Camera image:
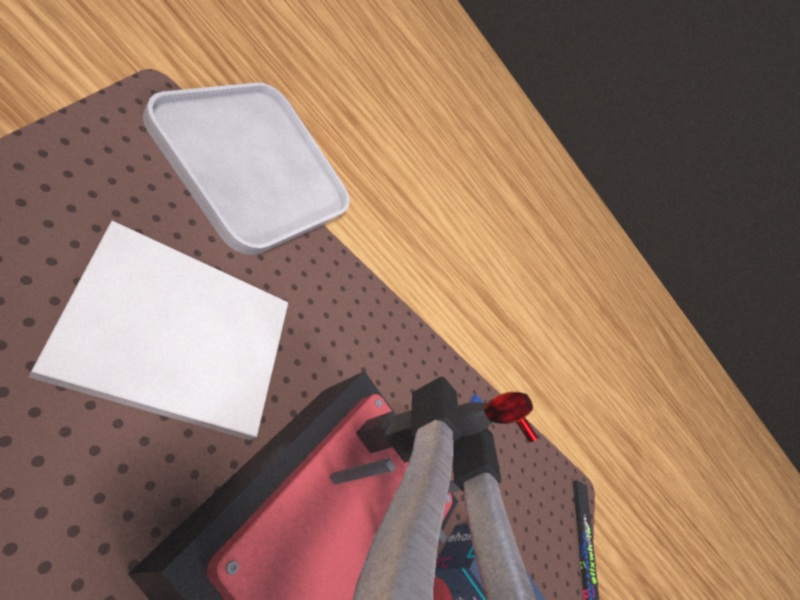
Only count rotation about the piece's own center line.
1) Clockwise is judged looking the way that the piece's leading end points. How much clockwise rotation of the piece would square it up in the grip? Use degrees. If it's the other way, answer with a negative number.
-9
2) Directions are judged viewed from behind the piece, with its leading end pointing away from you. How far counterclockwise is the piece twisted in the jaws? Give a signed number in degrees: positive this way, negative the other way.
-9
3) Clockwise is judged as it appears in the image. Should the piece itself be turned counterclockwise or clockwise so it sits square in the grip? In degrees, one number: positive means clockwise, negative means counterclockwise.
-9
